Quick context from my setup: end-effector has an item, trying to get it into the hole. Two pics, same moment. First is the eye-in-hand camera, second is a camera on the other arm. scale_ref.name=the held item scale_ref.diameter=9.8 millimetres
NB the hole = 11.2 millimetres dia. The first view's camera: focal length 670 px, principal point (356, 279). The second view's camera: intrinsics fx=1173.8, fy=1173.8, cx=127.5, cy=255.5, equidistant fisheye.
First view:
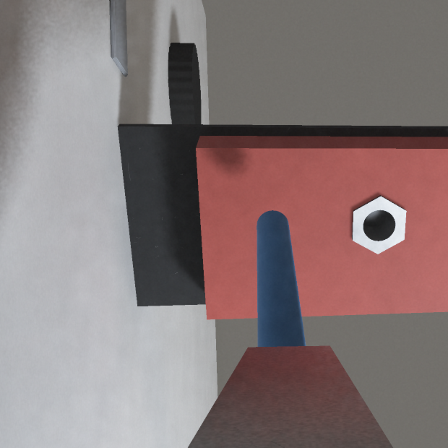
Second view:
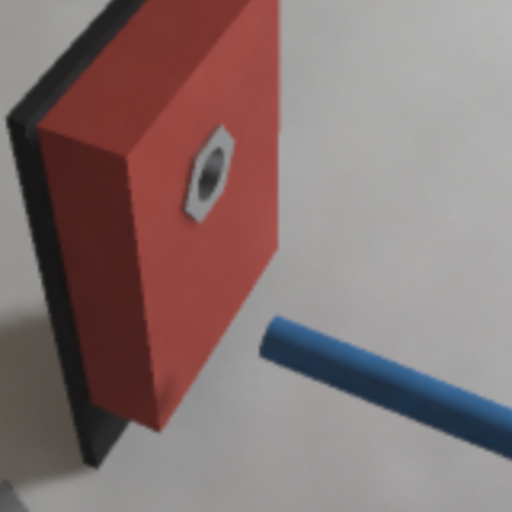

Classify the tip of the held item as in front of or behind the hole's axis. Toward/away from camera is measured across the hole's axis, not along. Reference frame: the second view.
Behind
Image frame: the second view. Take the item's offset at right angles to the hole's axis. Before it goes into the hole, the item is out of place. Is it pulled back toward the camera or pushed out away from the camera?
Pushed out
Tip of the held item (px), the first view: (272, 225)
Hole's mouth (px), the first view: (379, 225)
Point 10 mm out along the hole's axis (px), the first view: (384, 236)
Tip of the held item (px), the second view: (269, 336)
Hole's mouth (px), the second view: (210, 174)
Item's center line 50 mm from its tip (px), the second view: (488, 425)
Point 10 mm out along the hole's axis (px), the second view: (256, 191)
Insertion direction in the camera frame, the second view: [-0.86, -0.34, 0.38]
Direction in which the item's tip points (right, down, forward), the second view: [-0.86, -0.34, 0.39]
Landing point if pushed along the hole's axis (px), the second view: (202, 310)
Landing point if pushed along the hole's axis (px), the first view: (271, 209)
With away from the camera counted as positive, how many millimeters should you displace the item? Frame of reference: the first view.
16 mm
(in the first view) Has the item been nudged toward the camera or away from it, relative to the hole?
Toward it
